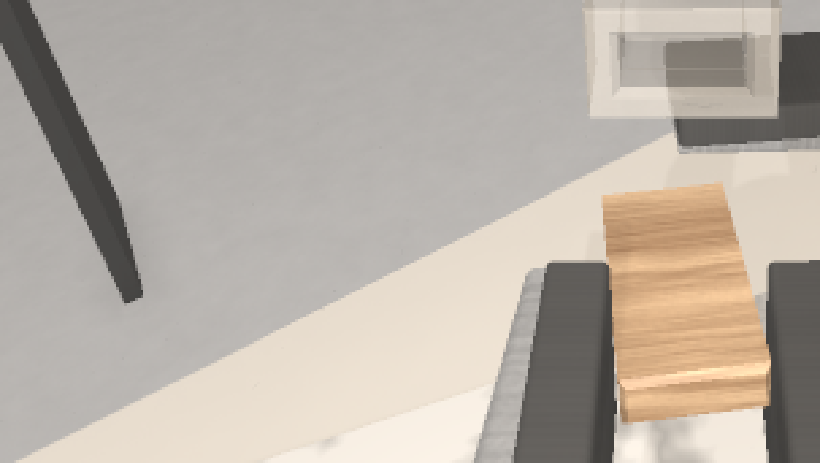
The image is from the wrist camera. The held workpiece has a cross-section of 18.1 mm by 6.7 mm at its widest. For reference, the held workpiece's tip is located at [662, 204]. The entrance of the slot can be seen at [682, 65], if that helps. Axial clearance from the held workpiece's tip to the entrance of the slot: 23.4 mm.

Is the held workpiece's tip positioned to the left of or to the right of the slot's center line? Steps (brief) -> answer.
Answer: Tip at [662, 204], slot at [682, 65]
Gap along the axis ≈ 23.4 mm
Pushed straight in, it lands at [665, 116]
Its miss has a component of 16.8 px to the left
Scale that way ≈ 5.89 px/mm
Offset = 16.8 / 5.89 = 2.9 mm
Answer: left
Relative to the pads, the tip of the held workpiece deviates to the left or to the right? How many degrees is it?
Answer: left, 7°
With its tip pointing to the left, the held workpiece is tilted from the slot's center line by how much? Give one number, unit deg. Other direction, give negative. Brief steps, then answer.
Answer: Tip at [662, 204]
30 mm back along its center line: [687, 345]
If it were straight, that would be at [658, 360]
The difference has a component of 28.8 px to the right
At about 8.02 px/mm, that's 28.8 / 8.02 = 3.6 mm
Its back end leans asin(3.6 / 30) = 7° that way, so its tip points to the left
Answer: 7
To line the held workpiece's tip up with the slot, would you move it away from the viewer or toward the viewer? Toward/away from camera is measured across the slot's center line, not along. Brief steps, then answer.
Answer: Tip at [662, 204], slot at [682, 65]
Gap along the axis ≈ 23.4 mm
Pushed straight in, it lands at [665, 116]
Its miss has a component of 50.4 px away from the viewer
Scale that way ≈ 4.98 px/mm
Offset = 50.4 / 4.98 = 10.1 mm
Answer: toward
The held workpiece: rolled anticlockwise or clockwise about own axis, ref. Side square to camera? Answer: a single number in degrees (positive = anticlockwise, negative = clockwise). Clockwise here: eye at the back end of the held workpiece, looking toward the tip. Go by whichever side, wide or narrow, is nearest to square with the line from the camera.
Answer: -5
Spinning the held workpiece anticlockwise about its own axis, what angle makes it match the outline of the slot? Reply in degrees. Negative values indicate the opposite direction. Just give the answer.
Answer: -2
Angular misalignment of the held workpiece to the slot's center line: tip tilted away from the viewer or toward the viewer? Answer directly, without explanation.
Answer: away
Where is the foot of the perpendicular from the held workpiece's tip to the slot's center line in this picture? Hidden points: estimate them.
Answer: [682, 149]
